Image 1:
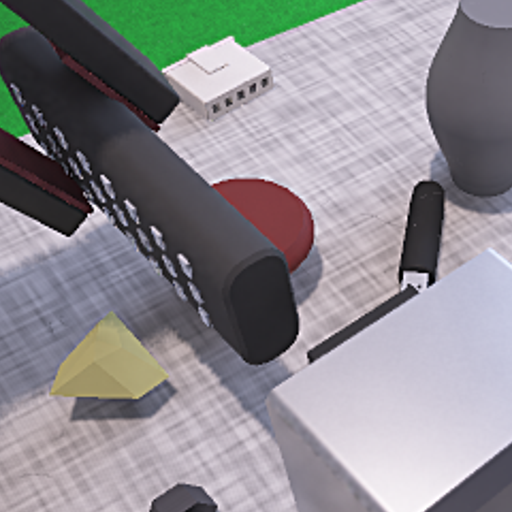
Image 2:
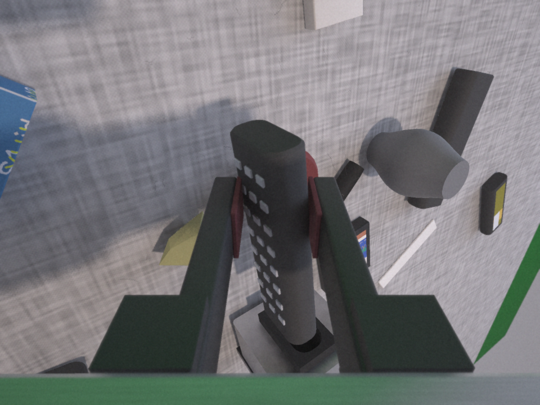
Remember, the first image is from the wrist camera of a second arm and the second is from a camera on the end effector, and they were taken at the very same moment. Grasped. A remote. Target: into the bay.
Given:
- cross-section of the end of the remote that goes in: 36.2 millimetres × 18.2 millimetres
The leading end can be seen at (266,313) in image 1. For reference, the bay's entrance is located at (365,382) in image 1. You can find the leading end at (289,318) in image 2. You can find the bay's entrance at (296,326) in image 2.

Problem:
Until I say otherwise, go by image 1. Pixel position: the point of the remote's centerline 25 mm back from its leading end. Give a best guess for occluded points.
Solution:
(209,256)

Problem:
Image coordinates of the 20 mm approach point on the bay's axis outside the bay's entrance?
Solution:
(316,334)

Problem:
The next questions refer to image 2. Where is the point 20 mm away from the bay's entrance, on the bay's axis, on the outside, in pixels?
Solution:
(293,307)

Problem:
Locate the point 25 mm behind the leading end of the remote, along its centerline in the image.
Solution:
(285,289)

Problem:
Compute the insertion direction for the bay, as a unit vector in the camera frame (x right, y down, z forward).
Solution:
[0.11, 0.81, 0.57]

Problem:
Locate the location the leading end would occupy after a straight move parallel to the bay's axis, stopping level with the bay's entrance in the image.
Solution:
(292,344)

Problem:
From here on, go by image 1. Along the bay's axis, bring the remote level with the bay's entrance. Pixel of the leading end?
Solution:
(333,379)

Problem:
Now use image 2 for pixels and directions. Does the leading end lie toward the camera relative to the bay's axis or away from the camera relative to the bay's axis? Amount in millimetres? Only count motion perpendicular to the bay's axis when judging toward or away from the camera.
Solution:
12.6 mm toward

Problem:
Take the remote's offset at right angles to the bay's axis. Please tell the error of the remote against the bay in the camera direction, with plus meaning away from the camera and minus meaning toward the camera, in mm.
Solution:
-12.6 mm

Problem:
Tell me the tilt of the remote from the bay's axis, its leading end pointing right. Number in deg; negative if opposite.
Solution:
0

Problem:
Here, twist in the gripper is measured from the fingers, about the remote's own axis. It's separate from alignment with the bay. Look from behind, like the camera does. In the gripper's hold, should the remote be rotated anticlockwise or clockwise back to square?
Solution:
It should be rotated clockwise by 32 degrees.

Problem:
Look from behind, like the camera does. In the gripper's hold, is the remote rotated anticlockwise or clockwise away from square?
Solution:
It's rotated anticlockwise by 32 degrees.

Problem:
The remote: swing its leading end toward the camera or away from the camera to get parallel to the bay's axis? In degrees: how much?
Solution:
0°
